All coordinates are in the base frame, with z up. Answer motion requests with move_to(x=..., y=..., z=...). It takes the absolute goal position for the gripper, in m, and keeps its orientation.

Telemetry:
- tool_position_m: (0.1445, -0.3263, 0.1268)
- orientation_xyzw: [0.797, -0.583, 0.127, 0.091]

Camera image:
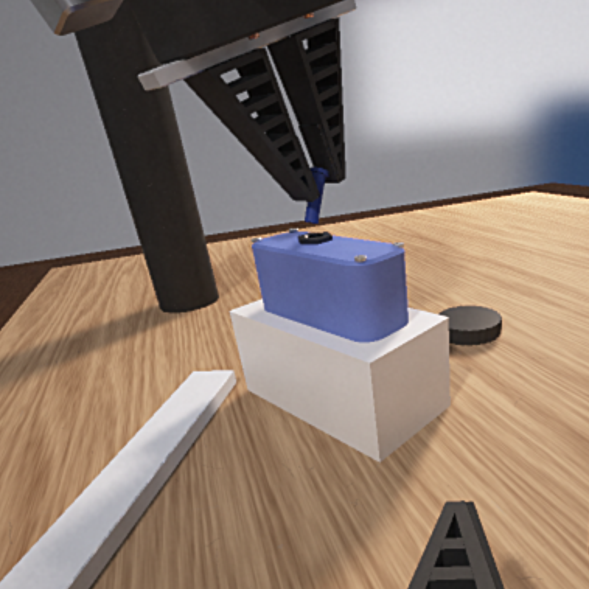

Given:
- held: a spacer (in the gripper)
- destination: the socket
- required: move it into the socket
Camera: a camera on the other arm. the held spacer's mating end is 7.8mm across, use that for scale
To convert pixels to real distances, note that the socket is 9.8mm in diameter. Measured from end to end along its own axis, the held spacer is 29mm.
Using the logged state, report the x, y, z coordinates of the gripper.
(0.1445, -0.3263, 0.1268)
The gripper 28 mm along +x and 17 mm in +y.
move_to(x=0.1725, y=-0.3093, z=0.1268)
